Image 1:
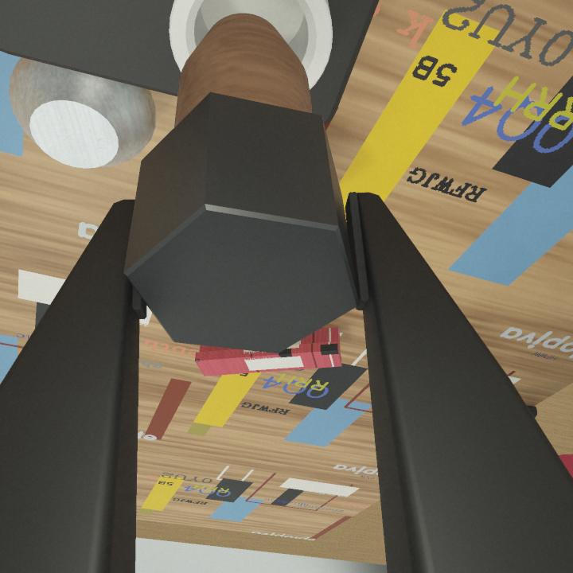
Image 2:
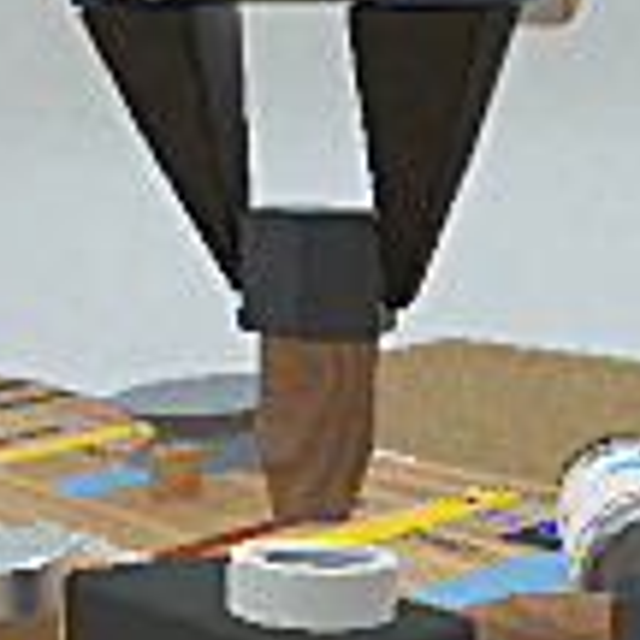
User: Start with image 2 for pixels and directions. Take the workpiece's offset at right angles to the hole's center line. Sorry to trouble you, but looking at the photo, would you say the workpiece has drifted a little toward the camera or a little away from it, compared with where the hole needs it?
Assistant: away

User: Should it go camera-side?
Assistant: Yes.

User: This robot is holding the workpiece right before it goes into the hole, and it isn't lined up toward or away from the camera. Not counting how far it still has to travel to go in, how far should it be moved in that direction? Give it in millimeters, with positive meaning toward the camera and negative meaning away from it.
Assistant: +1 mm

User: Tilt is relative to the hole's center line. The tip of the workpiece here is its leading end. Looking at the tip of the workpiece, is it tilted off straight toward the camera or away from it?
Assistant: Away

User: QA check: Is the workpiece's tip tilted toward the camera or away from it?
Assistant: The tip is tilted 5° away from the camera.

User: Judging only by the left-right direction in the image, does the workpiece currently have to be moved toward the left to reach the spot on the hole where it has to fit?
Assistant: No
